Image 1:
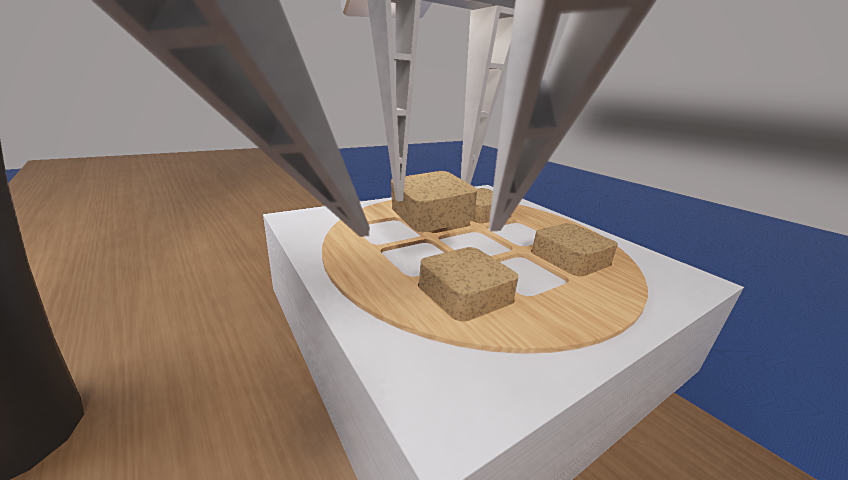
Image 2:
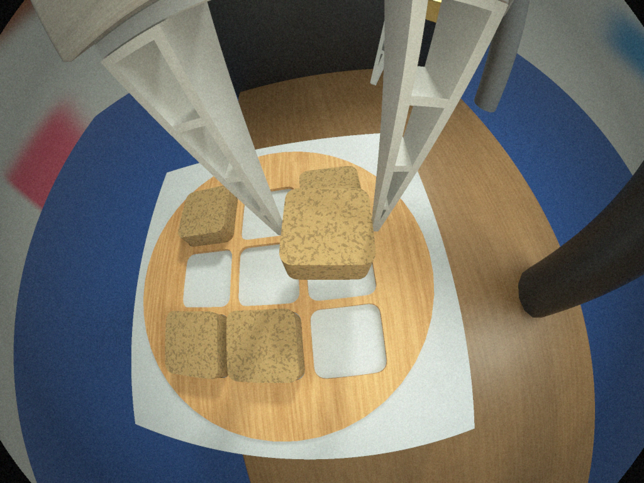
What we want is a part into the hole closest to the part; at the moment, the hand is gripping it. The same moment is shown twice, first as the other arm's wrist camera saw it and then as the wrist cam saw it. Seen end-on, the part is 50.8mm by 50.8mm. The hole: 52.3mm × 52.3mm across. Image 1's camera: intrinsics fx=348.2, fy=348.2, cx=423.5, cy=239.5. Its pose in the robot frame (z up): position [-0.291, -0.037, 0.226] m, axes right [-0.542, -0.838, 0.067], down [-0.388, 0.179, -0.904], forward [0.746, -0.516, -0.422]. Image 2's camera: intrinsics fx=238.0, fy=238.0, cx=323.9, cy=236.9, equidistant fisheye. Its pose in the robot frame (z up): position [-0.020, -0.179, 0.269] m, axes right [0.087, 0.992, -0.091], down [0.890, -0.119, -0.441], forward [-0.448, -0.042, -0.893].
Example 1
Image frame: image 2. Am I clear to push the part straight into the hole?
No. Swing the part's back end 5 deg left and 2 deg closer to the camera, pivoting on its lower end. Twist it 5 deg counterclockwise, as seen from its back end. Move the part 6.1 mm right and 3.4 mm closer to the camera. Then guide it straight in.
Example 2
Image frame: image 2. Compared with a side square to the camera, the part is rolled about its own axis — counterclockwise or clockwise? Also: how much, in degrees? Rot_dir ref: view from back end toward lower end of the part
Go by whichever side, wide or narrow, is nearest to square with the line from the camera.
0 deg
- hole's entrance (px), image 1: (420, 255)
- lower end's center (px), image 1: (432, 212)
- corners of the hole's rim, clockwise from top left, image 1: (377, 248), (429, 237), (465, 263), (408, 278)
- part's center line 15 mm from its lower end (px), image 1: (432, 194)
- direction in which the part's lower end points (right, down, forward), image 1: [-0.02, 0.87, 0.49]
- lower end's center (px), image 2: (327, 242)
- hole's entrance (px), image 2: (339, 265)
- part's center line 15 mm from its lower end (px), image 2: (327, 230)
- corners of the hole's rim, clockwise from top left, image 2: (304, 239), (367, 231), (377, 293), (308, 301)
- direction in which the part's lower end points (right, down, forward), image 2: [0.01, 0.49, 0.87]
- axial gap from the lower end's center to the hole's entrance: 37.6 mm
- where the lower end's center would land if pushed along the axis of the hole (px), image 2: (331, 262)
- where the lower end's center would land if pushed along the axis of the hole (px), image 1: (428, 256)
